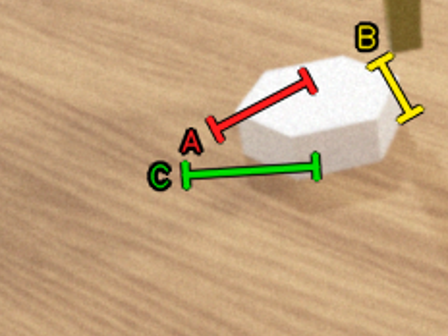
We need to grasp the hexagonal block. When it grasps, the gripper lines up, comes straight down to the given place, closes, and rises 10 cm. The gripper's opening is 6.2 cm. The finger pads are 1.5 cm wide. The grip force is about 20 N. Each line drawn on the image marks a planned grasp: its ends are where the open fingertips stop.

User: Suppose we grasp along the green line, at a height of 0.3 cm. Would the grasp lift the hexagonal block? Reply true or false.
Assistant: false
